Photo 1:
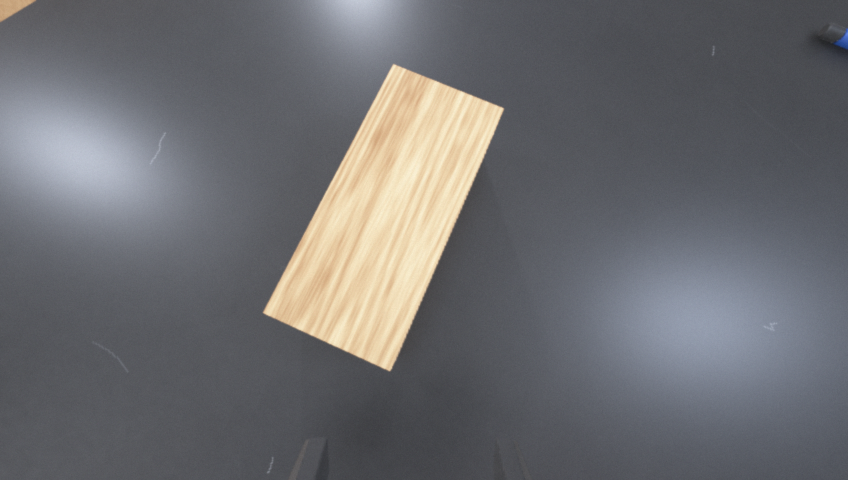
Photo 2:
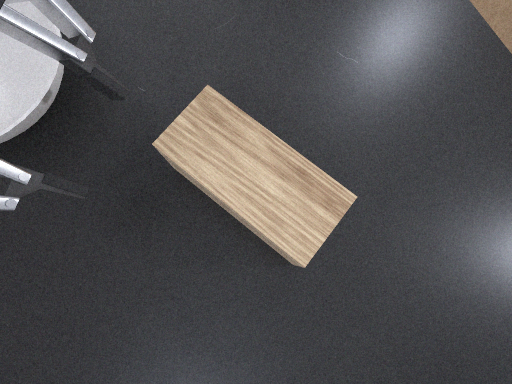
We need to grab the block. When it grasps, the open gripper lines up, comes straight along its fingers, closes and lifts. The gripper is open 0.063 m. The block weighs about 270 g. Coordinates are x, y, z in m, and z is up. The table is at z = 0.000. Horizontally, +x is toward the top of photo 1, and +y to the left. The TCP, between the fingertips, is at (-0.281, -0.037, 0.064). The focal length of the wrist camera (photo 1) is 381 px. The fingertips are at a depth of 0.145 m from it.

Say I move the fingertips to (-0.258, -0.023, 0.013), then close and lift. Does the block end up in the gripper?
No

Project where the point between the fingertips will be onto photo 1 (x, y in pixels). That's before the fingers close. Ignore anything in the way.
(385, 373)

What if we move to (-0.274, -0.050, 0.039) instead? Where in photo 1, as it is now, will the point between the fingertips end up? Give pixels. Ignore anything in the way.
(440, 418)

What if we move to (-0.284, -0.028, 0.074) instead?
(385, 473)

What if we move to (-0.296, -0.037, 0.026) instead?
(411, 462)
